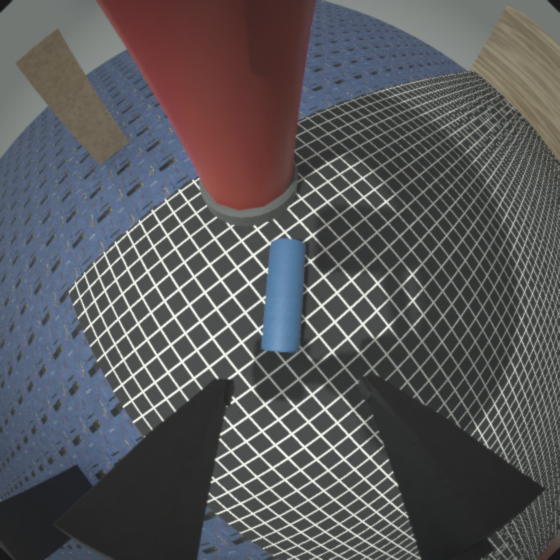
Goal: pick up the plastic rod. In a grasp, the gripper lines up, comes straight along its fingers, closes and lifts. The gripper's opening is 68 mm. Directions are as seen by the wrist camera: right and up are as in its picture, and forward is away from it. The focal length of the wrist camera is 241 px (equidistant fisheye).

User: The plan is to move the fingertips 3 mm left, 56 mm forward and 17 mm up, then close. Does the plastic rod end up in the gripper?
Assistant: Yes.

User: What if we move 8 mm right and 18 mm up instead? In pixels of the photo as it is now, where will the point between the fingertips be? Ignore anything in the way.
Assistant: [314, 353]

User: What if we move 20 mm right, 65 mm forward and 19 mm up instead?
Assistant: [317, 326]

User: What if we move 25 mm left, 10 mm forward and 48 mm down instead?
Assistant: [255, 441]

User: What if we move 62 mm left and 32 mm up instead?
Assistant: [181, 324]

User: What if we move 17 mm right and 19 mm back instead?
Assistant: [335, 399]

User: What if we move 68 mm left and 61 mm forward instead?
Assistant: [207, 349]

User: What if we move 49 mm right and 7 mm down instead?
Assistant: [381, 389]
